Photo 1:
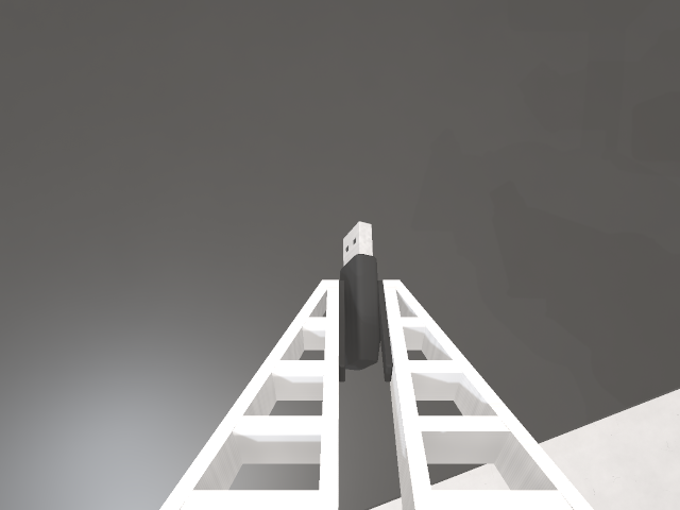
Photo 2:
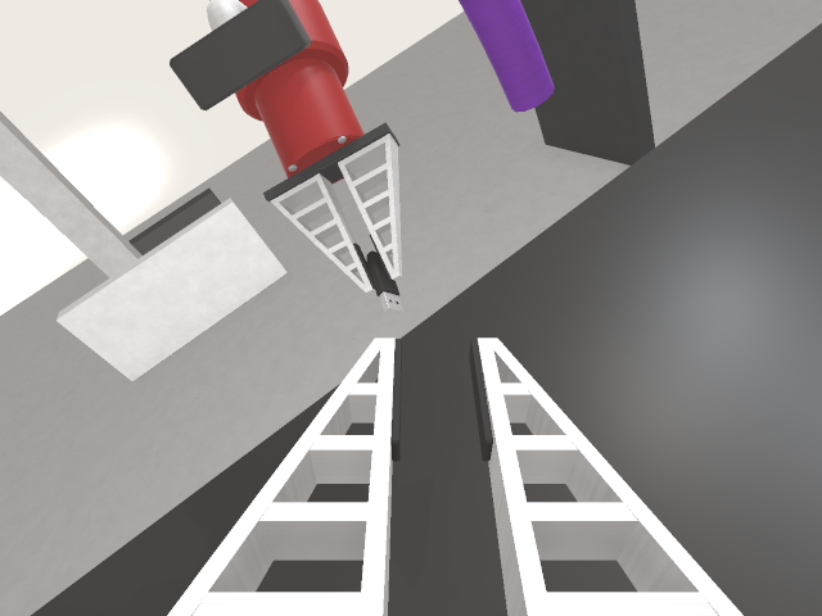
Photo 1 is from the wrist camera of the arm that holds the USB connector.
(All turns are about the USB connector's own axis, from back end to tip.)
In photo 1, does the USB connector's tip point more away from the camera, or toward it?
Away
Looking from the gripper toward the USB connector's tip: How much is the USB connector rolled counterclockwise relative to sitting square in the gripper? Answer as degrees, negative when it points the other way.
-24
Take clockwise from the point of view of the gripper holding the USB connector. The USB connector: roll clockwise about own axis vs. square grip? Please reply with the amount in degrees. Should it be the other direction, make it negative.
24
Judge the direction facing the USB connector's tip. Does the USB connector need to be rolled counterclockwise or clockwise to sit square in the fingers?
Clockwise
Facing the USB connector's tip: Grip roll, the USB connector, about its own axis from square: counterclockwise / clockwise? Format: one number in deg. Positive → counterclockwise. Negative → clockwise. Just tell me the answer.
24
